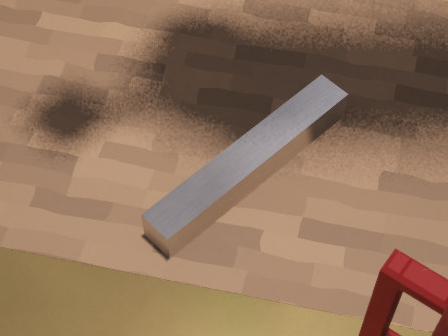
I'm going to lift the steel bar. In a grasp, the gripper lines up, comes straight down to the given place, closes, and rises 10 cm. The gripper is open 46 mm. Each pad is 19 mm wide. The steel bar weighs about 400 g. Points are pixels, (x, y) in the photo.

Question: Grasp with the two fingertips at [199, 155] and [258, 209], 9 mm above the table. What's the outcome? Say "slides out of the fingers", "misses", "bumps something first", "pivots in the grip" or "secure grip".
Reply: secure grip
